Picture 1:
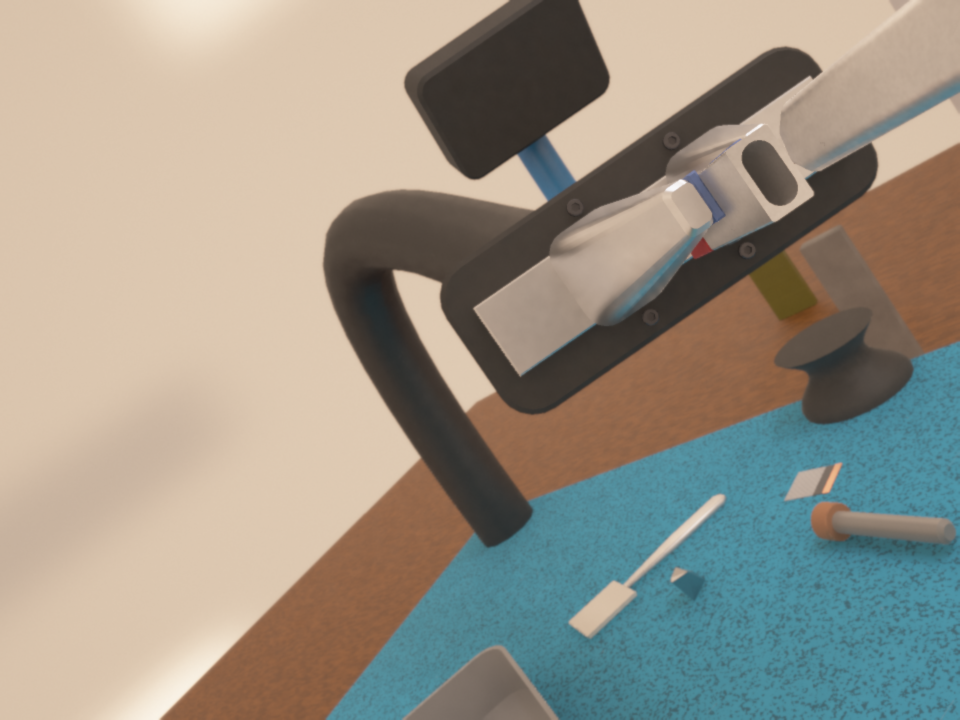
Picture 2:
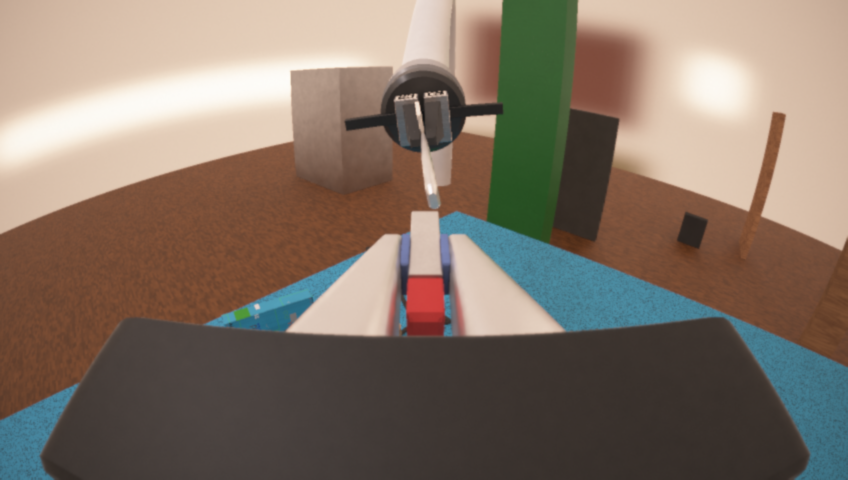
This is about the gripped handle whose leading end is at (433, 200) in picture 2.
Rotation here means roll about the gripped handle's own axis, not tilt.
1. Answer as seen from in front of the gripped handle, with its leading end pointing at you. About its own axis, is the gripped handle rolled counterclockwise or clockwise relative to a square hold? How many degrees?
counterclockwise, 5°
